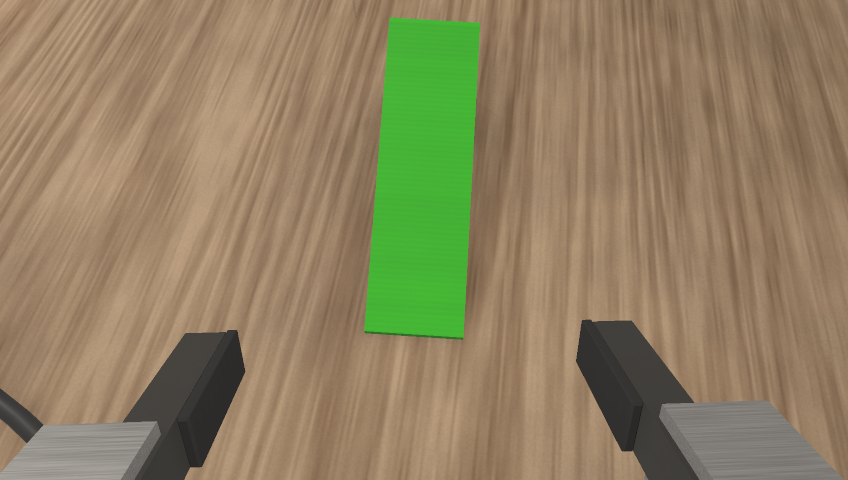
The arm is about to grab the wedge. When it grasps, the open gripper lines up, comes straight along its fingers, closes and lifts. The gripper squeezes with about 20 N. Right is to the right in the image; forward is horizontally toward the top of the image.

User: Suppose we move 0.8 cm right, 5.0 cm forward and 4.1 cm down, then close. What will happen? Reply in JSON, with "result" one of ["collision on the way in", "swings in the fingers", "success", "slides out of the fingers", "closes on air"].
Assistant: {"result": "success"}

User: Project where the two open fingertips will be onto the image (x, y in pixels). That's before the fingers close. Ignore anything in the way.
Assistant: (323, 240) and (548, 235)

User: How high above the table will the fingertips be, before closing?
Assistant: 1.2 cm
